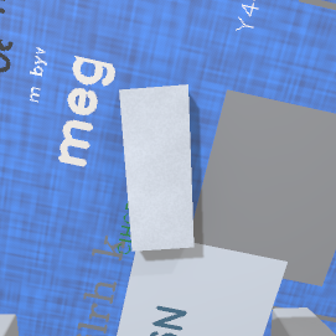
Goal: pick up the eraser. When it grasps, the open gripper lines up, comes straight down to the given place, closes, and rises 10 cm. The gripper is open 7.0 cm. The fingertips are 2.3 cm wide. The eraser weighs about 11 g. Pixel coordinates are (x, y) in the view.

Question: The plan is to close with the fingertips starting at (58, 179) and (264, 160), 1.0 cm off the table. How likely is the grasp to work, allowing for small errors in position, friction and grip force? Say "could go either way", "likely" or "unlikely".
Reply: could go either way
